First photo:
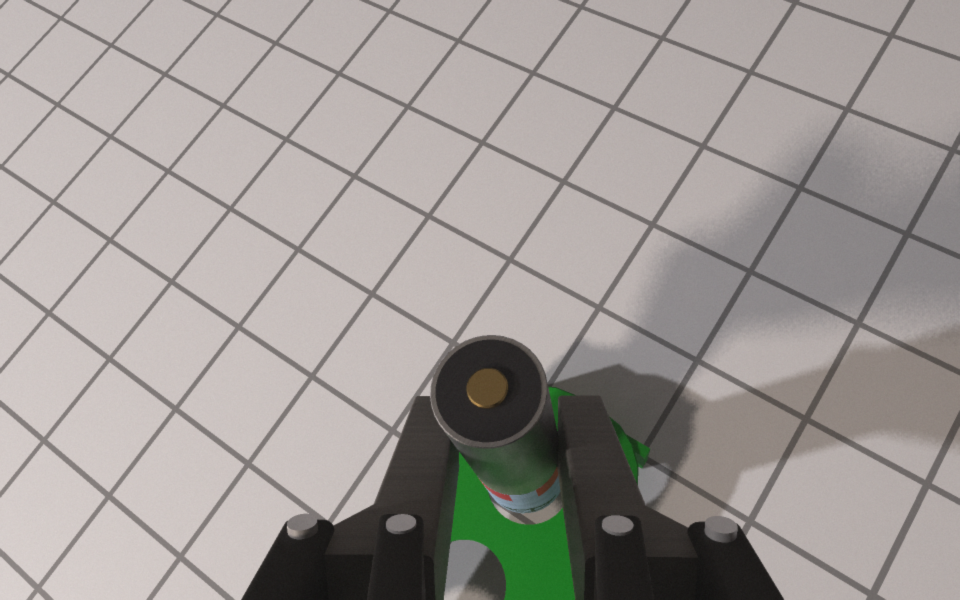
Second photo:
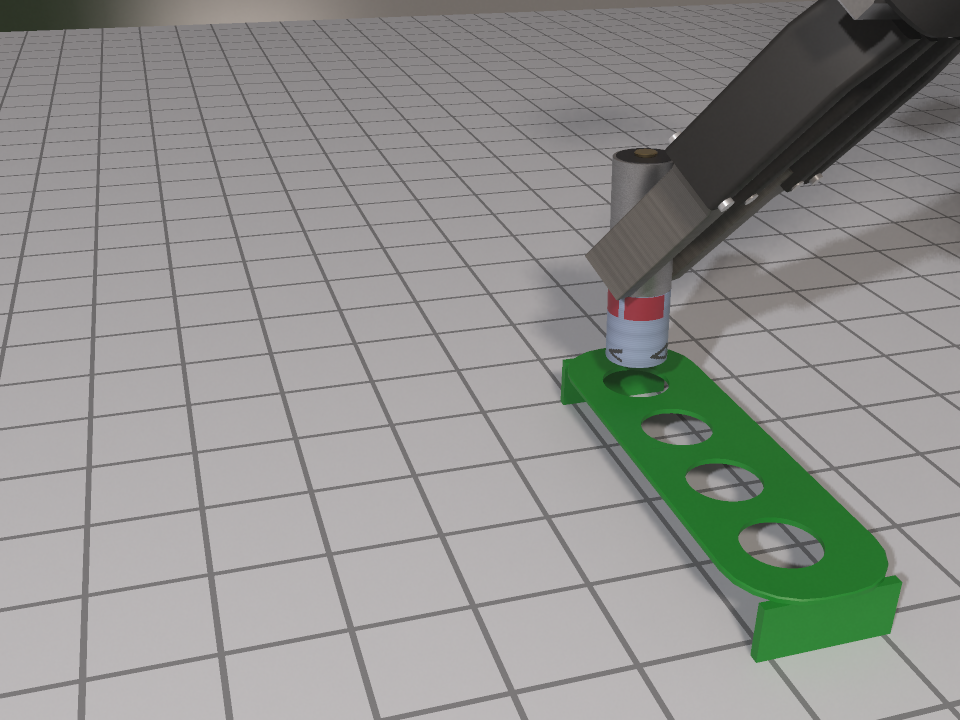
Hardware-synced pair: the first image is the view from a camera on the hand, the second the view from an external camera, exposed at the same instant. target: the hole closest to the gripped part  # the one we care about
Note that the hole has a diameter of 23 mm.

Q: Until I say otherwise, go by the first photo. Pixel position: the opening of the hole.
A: [528, 480]

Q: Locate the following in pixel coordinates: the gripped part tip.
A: [524, 472]

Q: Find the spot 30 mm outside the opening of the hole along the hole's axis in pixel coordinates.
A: [516, 461]

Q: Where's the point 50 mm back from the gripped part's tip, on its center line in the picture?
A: [501, 420]

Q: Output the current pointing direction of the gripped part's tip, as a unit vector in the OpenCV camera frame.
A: [0.16, 0.41, 0.90]

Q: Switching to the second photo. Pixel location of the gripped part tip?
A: [636, 355]

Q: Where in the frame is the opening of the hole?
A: [635, 381]

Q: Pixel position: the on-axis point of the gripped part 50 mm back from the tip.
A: [642, 216]

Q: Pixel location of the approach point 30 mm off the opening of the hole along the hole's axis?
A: [642, 302]

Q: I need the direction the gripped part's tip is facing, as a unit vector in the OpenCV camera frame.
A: [0.02, 0.91, 0.42]

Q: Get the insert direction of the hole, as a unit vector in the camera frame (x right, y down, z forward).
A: [-0.01, 0.89, 0.45]

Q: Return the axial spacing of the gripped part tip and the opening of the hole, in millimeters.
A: 9.7 mm

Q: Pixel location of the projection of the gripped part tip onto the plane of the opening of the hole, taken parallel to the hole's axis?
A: [634, 380]

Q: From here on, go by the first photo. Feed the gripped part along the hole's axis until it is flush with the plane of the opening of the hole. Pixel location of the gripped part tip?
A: [528, 478]

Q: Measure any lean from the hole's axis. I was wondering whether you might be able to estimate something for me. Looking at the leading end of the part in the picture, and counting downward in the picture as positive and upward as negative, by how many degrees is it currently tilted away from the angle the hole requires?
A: +3°

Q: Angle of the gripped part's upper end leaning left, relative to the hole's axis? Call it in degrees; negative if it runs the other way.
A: -1

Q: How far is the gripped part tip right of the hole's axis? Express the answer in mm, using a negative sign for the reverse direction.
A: 0.0
